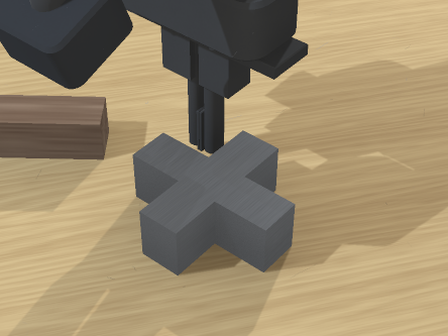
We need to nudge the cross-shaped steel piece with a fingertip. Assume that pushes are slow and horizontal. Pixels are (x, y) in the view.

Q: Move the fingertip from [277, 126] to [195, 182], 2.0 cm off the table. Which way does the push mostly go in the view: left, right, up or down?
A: left

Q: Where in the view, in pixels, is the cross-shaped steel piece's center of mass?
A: [211, 200]

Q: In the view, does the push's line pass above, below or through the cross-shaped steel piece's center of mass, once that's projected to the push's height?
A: Above it

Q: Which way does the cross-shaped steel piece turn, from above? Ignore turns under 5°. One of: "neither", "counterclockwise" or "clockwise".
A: counterclockwise
